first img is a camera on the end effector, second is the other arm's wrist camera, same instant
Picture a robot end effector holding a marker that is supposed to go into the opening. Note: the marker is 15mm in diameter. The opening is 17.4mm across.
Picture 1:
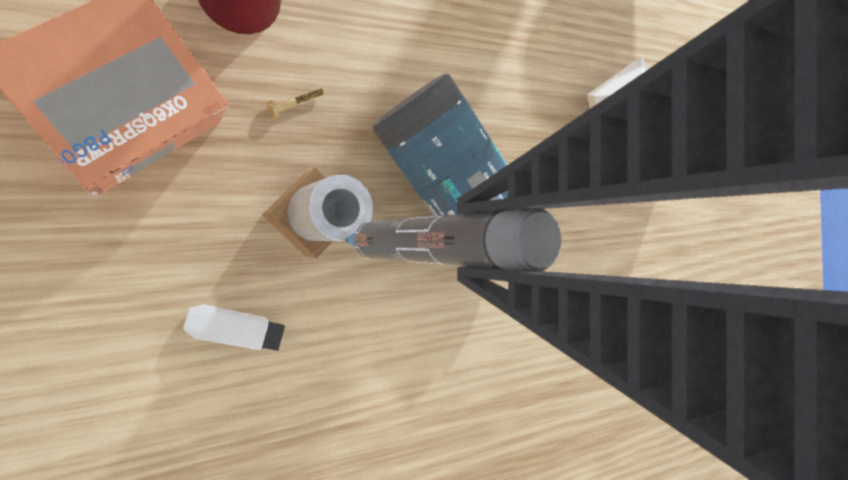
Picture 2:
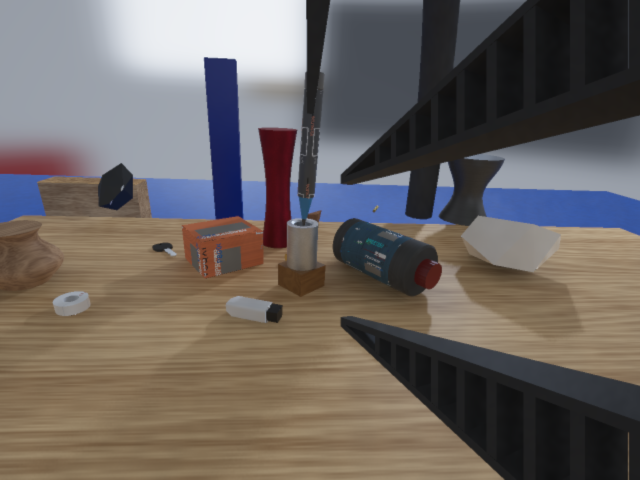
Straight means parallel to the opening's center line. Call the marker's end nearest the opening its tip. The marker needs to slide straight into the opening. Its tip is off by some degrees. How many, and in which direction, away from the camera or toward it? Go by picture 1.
3 degrees, toward the camera.
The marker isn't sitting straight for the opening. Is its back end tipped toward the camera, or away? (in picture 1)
Away
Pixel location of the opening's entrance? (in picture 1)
(342,207)
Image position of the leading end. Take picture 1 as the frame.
(346,239)
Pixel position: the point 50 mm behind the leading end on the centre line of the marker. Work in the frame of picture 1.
(398,239)
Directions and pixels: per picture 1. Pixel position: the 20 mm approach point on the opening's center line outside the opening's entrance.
(358,204)
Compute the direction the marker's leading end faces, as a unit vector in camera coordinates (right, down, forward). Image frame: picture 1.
[-0.50, 0.00, 0.87]
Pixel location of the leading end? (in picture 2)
(303,225)
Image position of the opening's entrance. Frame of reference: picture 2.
(302,222)
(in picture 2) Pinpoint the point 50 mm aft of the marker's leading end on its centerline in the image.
(307,169)
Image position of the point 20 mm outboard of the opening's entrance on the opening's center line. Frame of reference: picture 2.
(303,201)
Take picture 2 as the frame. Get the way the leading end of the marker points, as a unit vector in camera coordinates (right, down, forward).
[-0.09, 0.92, 0.39]
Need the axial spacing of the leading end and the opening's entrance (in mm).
2.1 mm
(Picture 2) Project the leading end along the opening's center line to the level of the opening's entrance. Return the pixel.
(303,227)
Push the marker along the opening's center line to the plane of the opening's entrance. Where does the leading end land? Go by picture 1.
(345,240)
